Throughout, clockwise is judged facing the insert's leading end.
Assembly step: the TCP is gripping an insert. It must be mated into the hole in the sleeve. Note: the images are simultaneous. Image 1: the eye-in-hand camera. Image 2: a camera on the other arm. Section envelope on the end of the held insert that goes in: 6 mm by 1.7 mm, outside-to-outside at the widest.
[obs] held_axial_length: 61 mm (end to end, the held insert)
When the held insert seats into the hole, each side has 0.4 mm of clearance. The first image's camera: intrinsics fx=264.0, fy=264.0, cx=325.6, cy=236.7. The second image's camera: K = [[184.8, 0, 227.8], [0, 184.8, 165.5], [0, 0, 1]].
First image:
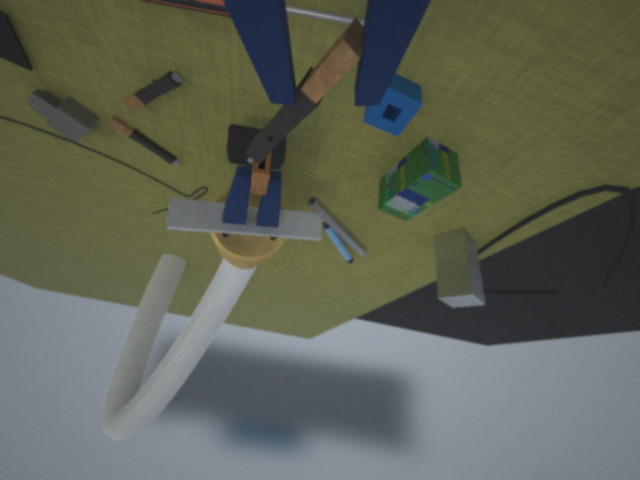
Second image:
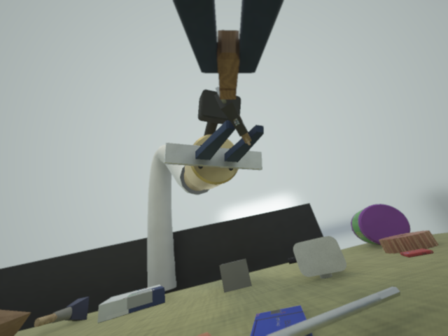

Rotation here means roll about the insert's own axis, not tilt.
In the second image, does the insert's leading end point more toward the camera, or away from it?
Toward
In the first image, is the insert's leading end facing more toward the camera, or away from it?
Away
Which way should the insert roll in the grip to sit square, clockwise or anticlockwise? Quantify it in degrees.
Clockwise, 24 degrees
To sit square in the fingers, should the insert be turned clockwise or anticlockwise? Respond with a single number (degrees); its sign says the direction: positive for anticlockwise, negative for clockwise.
-24
